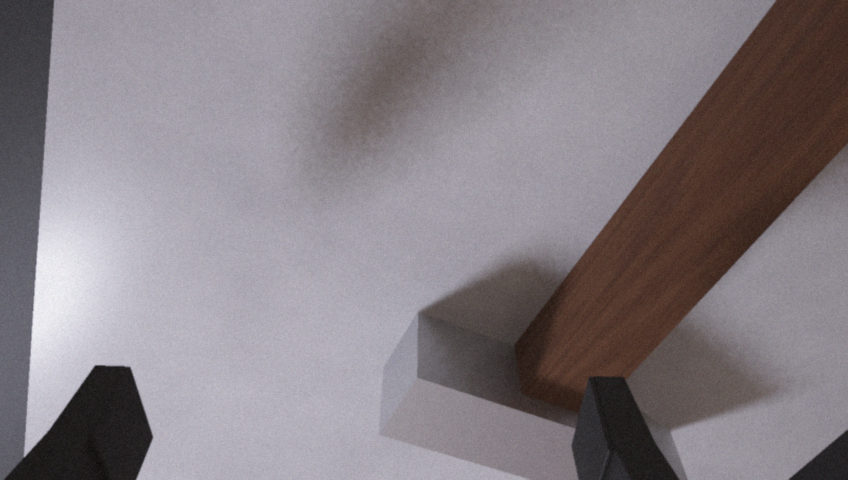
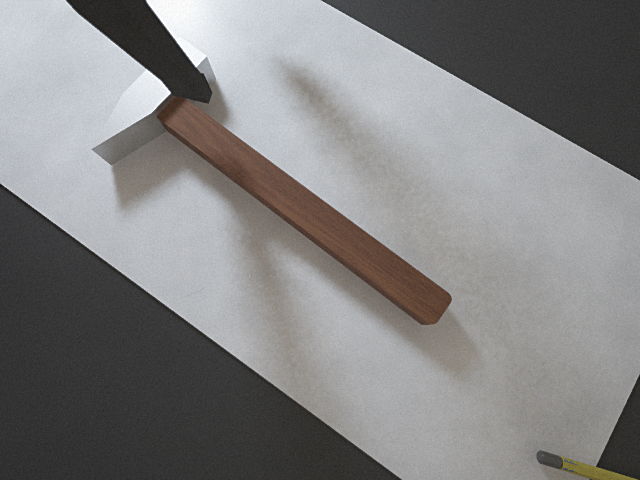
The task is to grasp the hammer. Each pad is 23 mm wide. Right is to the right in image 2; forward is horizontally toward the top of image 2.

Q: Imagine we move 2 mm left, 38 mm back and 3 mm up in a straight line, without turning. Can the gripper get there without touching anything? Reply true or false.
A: true
